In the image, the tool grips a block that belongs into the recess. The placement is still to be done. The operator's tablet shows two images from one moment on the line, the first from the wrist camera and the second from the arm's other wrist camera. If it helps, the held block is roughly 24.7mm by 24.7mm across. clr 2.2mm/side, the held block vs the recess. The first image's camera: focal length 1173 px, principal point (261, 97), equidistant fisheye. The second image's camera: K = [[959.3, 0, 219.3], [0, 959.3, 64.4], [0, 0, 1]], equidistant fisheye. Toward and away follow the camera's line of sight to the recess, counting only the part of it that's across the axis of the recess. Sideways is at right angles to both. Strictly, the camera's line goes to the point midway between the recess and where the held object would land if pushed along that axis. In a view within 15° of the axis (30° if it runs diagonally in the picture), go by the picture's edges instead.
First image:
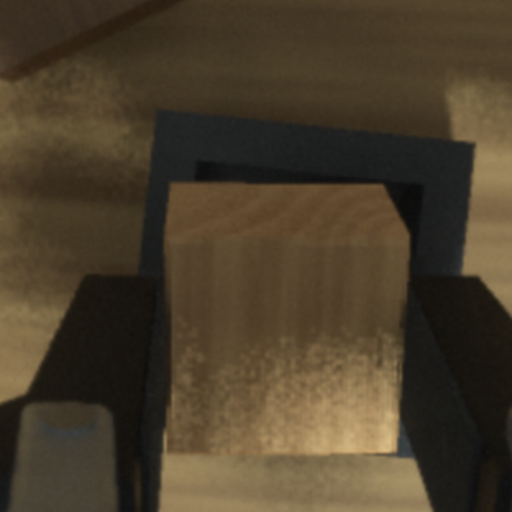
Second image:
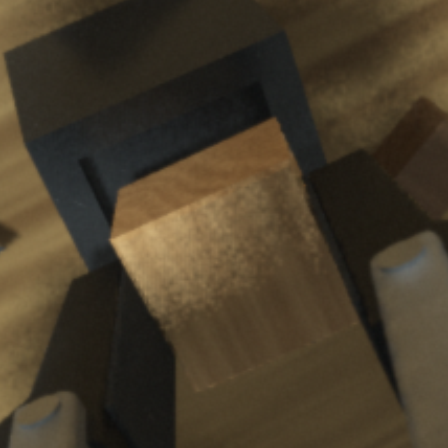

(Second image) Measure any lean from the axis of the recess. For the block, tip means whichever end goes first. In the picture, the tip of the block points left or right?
right
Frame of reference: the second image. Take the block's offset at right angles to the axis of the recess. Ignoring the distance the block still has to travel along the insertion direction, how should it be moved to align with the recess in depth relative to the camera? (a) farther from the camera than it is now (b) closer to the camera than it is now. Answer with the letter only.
b
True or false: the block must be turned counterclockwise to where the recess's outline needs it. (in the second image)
False
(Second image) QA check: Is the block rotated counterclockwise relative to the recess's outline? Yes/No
Yes
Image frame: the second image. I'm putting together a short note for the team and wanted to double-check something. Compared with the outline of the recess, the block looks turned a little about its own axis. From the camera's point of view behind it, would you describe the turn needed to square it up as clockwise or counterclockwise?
Clockwise
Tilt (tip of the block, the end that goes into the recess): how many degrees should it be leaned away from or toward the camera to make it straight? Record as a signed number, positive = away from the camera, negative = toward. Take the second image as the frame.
-16°
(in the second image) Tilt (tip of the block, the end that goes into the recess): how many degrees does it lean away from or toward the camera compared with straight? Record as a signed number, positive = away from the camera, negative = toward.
16°
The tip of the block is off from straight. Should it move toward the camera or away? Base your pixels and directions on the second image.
toward
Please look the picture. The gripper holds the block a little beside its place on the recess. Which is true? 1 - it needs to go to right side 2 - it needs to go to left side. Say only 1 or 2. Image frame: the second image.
2
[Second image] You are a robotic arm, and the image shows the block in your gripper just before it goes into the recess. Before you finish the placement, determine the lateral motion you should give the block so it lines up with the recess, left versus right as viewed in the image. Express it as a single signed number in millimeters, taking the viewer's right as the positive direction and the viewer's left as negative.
-2.2 mm
